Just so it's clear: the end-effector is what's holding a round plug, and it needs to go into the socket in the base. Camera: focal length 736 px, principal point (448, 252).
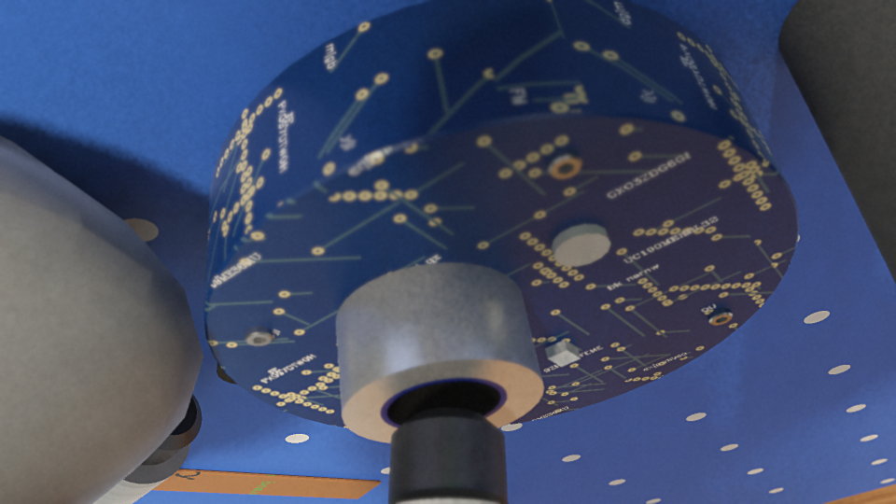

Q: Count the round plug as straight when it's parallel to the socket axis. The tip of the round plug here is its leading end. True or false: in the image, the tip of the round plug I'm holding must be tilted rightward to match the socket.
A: False

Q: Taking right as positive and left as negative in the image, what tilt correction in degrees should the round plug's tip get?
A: -8°

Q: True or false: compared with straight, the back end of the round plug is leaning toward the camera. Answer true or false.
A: true
